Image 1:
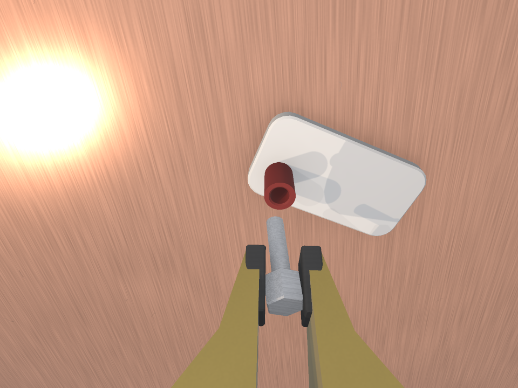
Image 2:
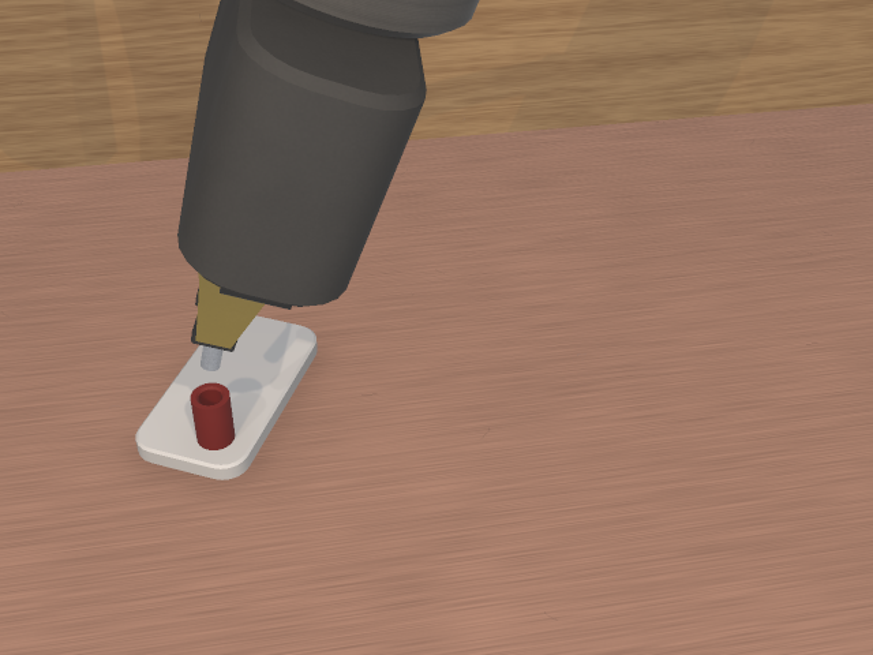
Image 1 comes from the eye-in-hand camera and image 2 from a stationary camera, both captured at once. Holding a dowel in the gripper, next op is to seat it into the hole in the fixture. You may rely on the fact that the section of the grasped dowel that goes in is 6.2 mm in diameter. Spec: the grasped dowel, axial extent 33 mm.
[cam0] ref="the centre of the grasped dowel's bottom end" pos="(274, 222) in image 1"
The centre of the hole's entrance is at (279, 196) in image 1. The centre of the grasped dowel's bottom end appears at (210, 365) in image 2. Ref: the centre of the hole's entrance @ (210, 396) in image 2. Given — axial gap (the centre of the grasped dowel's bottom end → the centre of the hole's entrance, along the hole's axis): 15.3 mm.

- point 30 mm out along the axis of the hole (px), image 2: (199, 324)
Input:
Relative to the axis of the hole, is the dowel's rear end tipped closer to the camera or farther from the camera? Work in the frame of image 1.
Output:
farther
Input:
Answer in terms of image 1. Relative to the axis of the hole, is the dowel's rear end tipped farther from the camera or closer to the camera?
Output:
farther
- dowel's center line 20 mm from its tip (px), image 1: (280, 268)
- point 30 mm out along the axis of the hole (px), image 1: (282, 243)
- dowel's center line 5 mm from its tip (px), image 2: (212, 352)
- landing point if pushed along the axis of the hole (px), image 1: (274, 200)
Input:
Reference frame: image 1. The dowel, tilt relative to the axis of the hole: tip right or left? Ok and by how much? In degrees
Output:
4 deg left
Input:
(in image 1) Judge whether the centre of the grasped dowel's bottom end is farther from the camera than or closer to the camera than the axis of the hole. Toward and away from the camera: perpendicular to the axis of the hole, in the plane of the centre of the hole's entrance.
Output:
farther
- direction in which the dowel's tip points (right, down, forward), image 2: [-0.25, 0.81, 0.54]
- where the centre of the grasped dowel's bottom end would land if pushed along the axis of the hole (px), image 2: (215, 400)
